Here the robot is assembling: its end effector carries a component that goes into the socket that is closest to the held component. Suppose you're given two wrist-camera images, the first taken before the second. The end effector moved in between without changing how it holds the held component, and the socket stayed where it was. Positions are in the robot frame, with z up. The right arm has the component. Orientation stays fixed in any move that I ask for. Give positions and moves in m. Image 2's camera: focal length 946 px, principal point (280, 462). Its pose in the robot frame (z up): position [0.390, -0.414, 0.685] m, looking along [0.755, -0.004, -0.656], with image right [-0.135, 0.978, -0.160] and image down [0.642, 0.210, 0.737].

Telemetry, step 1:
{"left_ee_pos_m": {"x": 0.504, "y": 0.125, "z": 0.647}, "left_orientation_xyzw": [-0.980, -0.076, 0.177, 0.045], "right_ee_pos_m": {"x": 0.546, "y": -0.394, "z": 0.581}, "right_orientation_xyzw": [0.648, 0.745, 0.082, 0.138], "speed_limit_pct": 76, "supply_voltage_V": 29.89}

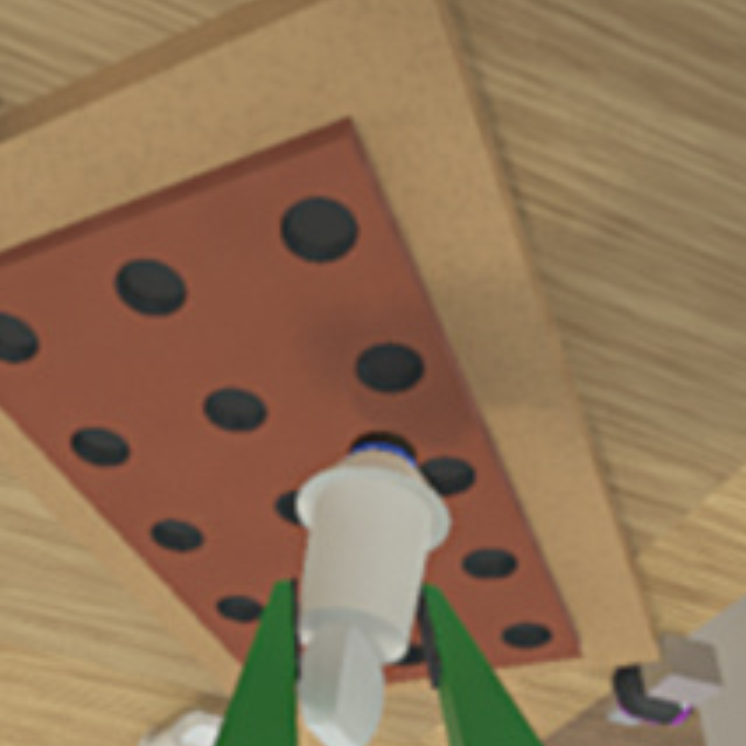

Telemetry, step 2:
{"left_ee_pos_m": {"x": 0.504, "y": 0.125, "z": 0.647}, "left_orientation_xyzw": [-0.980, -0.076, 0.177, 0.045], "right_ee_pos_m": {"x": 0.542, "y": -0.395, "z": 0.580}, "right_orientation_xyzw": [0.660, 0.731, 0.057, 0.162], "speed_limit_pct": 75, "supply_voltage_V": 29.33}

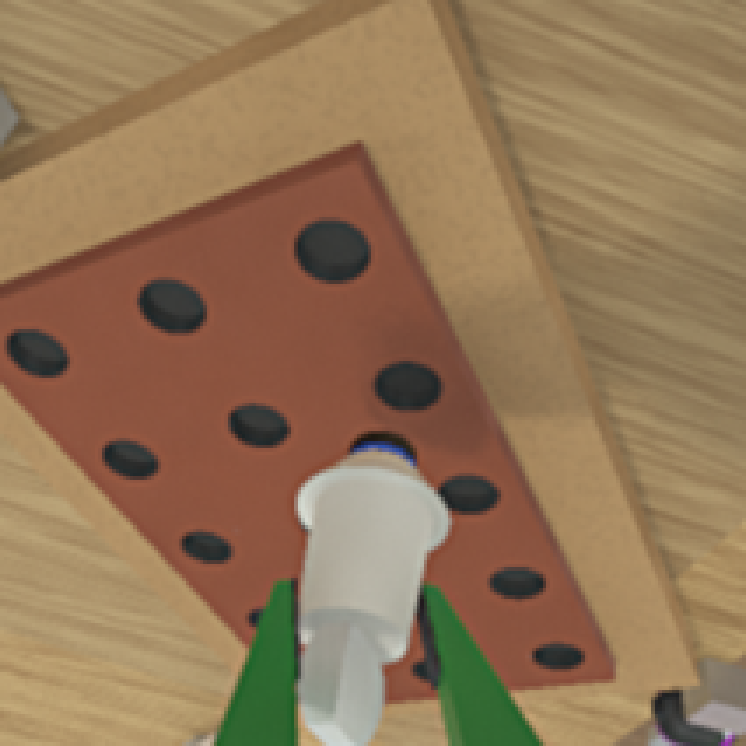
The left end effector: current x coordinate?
0.504 m
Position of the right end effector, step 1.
{"x": 0.546, "y": -0.394, "z": 0.581}
